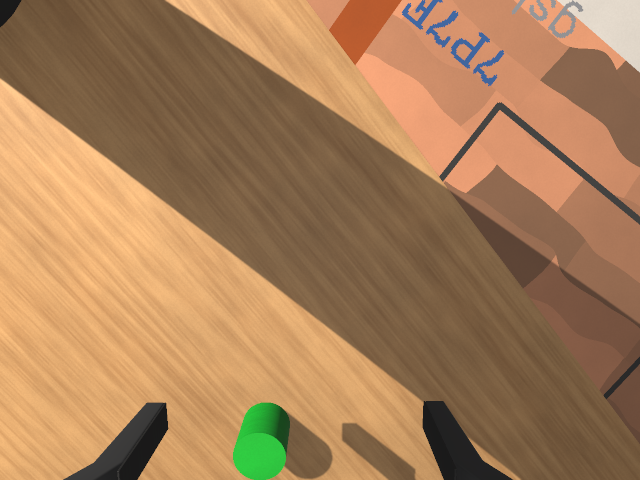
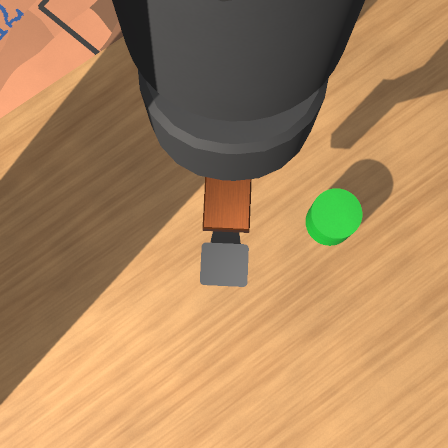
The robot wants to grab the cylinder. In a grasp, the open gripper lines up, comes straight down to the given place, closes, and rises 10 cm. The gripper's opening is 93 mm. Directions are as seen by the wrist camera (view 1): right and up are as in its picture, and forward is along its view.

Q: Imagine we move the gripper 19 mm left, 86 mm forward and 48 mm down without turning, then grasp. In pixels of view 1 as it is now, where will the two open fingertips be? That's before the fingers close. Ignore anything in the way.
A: [193, 430] and [351, 429]

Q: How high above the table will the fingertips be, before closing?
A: 5 mm

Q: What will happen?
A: It's held firmly, and lifts cleanly.

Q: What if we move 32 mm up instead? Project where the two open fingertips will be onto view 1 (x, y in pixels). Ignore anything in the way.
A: [168, 326] and [423, 325]
